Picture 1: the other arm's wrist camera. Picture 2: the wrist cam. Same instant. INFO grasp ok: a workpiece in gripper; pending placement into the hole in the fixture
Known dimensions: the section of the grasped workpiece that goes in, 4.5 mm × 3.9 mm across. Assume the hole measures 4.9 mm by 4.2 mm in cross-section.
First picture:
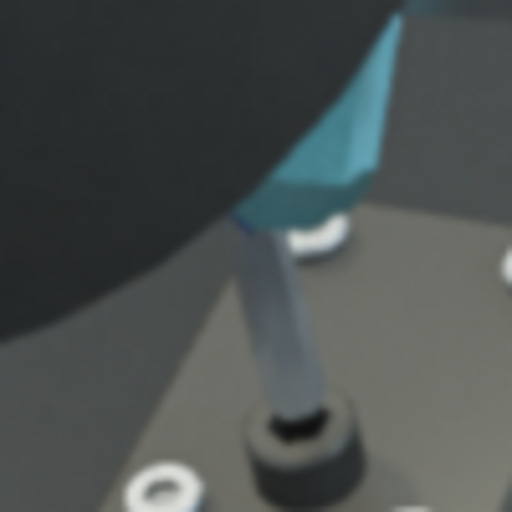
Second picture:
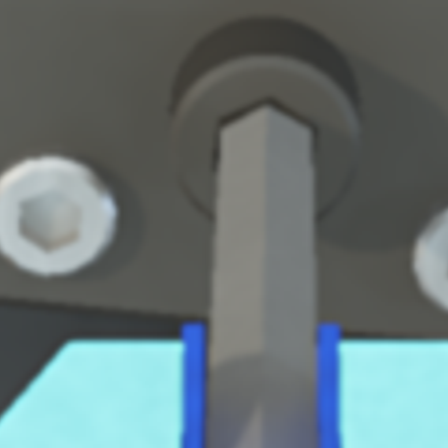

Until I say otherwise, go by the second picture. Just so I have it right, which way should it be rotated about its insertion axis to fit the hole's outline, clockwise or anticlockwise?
Clockwise
